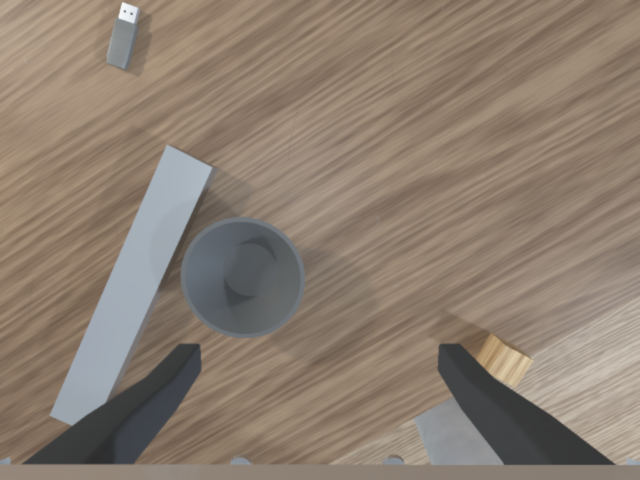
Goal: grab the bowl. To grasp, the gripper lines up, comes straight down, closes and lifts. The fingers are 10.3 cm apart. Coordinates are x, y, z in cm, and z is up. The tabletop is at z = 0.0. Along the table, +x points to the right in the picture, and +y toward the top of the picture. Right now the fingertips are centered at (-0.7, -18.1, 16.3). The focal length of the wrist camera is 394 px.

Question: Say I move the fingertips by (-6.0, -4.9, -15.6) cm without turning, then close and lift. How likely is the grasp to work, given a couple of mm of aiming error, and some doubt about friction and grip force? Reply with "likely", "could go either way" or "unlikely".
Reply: unlikely

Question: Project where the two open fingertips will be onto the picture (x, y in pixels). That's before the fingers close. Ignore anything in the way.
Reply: (188, 329) and (310, 329)
